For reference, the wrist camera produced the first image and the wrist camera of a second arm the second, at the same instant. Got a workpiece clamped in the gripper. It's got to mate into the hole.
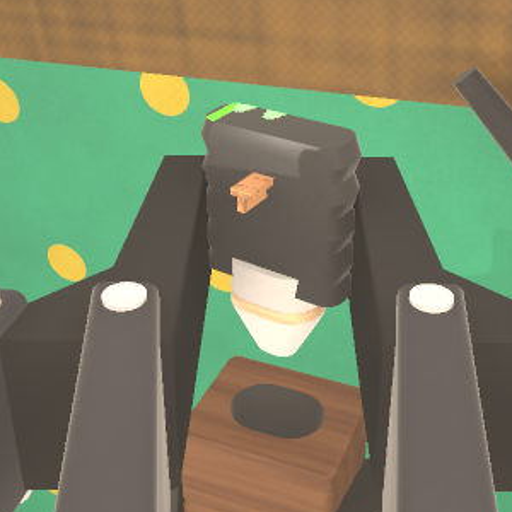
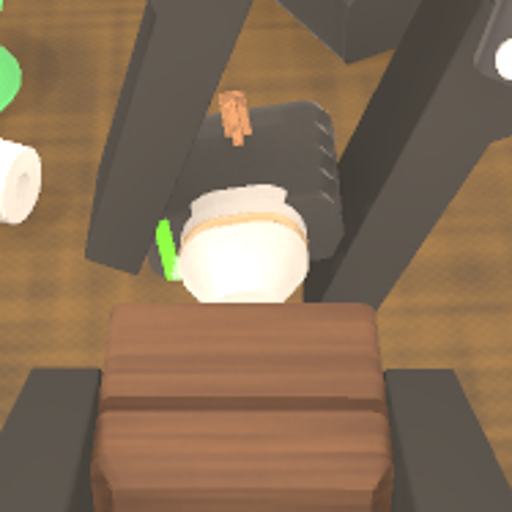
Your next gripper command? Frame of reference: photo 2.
Turn the workpiece 10° anticlockwise, as seen from its tail end. Then push it straight in.
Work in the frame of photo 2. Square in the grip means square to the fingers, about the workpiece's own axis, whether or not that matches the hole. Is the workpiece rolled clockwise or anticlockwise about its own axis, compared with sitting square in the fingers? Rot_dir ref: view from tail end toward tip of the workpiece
clockwise
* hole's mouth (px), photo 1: [277, 410]
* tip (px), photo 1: [277, 345]
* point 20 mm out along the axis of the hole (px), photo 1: [277, 309]
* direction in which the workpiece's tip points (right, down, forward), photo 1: [-0.01, 0.90, 0.44]
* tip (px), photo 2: [243, 308]
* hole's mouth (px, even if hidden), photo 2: [242, 386]
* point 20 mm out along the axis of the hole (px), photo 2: [243, 272]
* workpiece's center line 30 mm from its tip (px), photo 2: [244, 165]
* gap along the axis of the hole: 13.2 mm
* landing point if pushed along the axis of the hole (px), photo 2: [243, 385]
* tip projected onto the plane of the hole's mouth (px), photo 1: [277, 410]
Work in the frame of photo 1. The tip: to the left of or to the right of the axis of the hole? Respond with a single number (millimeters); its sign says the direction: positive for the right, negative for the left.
0.0
